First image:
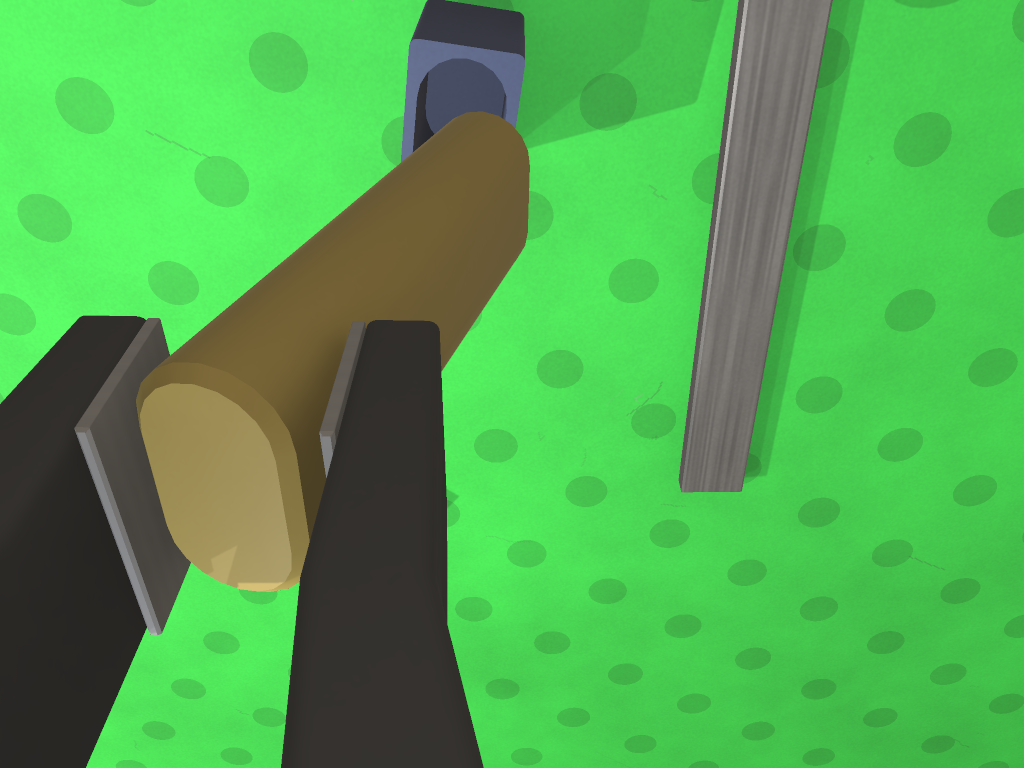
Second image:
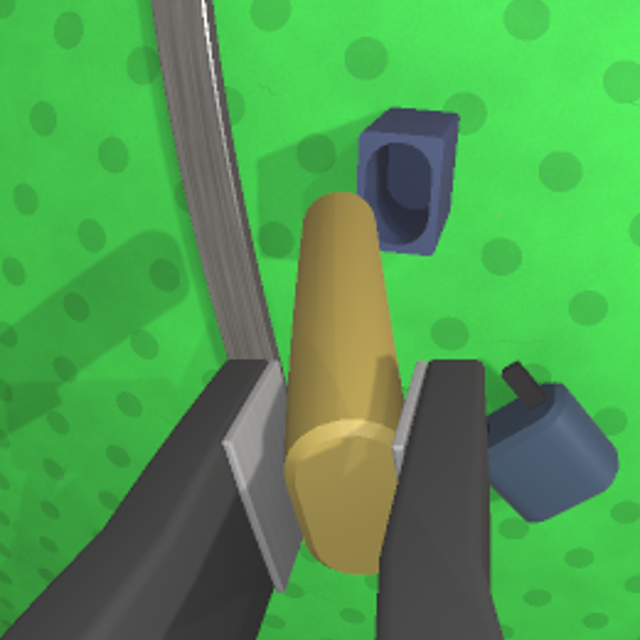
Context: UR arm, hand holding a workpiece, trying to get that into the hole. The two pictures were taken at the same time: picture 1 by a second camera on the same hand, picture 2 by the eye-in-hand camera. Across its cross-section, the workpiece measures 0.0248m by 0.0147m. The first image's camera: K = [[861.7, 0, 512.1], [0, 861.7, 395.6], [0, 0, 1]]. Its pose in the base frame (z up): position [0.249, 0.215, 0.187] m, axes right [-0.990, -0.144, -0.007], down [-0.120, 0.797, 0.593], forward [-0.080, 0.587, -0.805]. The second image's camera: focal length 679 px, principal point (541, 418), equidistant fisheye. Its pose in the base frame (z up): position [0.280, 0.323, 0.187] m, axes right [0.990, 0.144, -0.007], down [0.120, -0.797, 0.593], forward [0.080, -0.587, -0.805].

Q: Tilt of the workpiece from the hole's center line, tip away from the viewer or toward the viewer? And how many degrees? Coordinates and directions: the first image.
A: 0°
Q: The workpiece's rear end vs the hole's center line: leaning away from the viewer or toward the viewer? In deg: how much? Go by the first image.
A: 0°
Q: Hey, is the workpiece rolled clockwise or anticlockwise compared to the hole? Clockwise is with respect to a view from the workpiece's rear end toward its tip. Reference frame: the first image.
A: anticlockwise
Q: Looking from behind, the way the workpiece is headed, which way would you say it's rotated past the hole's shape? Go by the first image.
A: Counterclockwise.
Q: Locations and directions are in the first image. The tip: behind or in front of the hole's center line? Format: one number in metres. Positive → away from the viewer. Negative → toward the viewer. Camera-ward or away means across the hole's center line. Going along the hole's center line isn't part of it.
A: -0.0021
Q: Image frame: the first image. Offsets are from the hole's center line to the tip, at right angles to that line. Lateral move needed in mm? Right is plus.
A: -5.5 mm
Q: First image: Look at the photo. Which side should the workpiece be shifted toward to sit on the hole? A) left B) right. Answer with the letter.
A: A
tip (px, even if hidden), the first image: (484, 191)
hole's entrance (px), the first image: (458, 132)
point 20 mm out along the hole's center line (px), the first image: (451, 175)
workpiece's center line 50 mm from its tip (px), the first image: (344, 352)
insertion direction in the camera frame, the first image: [0.01, -0.59, 0.81]
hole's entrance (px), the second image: (397, 195)
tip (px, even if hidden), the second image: (342, 247)
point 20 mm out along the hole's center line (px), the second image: (378, 223)
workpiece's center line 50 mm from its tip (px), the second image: (348, 388)
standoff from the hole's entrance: 0.0296 m
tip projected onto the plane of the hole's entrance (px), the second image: (374, 201)
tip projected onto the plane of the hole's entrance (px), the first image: (490, 125)
